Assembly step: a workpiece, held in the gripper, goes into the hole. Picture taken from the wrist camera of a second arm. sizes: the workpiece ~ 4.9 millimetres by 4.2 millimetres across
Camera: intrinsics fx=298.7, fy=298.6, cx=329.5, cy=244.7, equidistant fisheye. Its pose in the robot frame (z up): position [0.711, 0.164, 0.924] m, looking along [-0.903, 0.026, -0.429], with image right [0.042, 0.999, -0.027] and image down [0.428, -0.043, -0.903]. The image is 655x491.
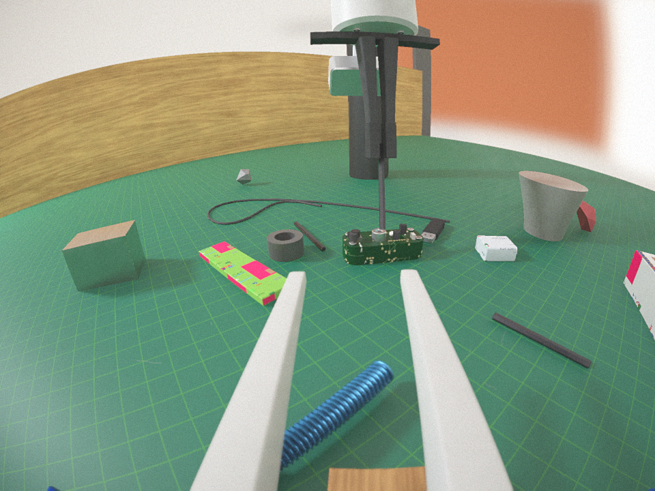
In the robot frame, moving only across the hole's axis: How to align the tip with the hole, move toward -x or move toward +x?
-x

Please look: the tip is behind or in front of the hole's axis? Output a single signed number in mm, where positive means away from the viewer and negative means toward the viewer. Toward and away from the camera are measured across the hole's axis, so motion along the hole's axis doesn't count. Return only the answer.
-2

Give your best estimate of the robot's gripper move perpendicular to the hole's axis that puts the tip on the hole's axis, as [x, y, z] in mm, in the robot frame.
[-2.8, -2.0, 0.0]

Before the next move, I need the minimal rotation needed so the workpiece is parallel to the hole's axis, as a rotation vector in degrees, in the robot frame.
[2, 26, 0]

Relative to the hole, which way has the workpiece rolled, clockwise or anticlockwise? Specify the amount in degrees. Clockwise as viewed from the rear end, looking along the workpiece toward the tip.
Hard to tell from this view: probably between 62° clockwise and 11° anticlockwise. I'd look again from closer, or from another side.

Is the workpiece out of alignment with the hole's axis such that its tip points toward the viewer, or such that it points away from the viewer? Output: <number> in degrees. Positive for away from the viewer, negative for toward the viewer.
-26

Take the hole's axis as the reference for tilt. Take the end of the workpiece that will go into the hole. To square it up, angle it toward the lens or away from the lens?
Away from the lens

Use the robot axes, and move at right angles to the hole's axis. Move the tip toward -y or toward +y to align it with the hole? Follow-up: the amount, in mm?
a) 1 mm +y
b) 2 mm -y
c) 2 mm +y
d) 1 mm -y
b

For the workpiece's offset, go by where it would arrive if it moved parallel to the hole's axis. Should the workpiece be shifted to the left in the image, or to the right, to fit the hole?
It should be shifted to the left.

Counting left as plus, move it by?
3 mm
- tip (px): x=382, y=229
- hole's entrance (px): x=379, y=230
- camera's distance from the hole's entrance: 23.3 cm
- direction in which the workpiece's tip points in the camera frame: [0.00, 1.00, -0.01]
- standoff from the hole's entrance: 2 mm
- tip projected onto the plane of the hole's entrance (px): x=382, y=232
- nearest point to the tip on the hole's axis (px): x=379, y=228
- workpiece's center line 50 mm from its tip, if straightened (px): x=384, y=164
